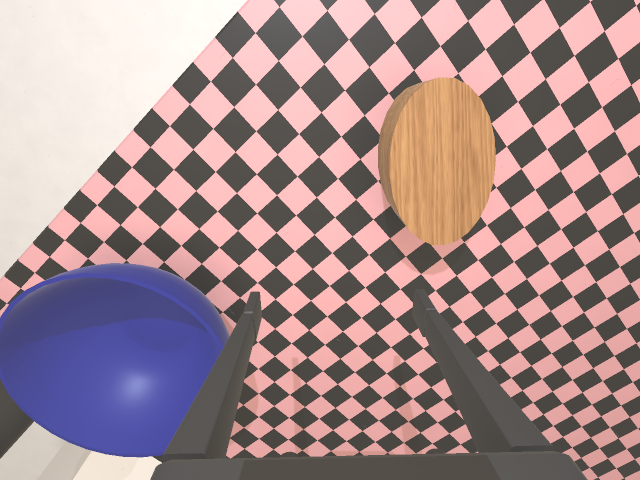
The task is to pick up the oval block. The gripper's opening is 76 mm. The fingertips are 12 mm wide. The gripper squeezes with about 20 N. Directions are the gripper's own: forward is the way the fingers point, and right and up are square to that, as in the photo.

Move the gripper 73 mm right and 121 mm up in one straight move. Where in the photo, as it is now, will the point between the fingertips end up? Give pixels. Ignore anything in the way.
(536, 17)

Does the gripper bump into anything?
No.
